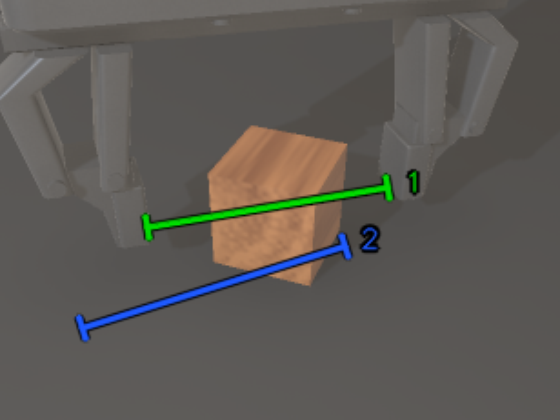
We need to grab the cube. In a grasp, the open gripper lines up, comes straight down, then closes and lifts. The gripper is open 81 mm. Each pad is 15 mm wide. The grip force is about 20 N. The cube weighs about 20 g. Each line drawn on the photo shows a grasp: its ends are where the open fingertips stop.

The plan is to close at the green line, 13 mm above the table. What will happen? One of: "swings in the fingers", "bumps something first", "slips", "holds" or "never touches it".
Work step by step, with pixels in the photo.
Open fingertips: (147, 227) and (387, 187)
Way in: clear.
The fingers overlap it by 19 mm from their tips.
Width at the pads: 44 mm
Once gripped, the pads press on it head-on.
Weight: about 20 g
Center of mass: (279, 203), 4 mm horizontally from the middle of where it's gripped
The pads can hold that.
Answer: holds
